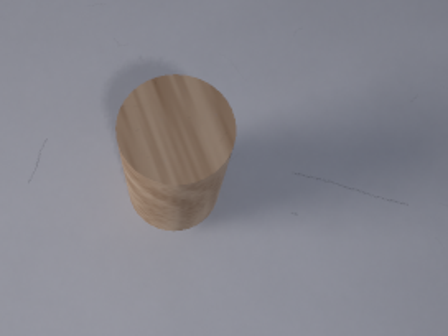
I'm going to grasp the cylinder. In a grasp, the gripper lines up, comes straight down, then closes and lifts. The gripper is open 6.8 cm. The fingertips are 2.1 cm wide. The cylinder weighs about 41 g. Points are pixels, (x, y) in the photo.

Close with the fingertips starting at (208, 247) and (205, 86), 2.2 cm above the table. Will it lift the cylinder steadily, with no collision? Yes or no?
Yes
